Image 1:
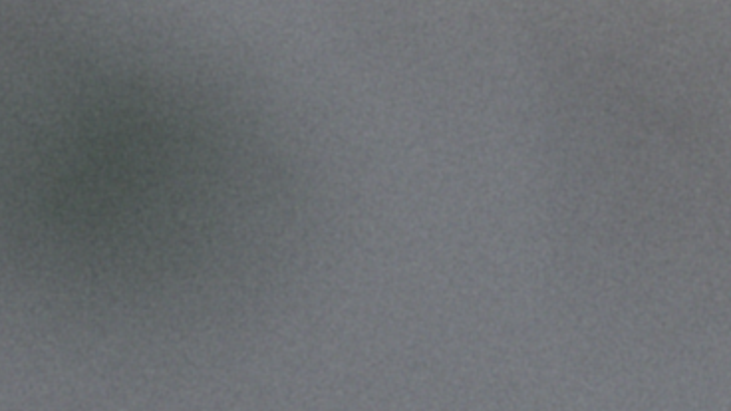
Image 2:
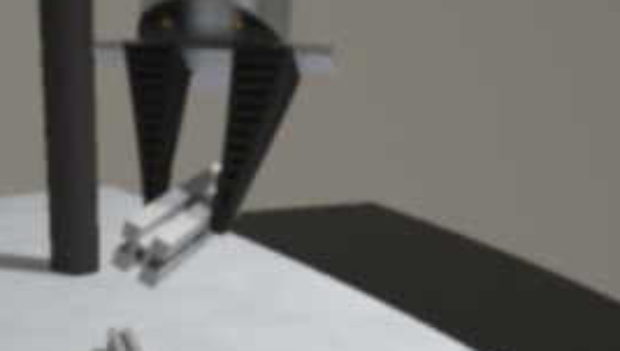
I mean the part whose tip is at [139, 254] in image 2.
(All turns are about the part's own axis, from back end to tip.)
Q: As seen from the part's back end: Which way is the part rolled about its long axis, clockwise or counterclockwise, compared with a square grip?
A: Counterclockwise
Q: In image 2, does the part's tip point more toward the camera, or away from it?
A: Toward
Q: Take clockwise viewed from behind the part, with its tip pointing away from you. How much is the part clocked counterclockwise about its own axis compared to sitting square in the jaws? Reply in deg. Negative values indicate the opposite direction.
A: 23
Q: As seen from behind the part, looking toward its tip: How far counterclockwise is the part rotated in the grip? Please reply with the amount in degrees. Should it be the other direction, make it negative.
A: 23
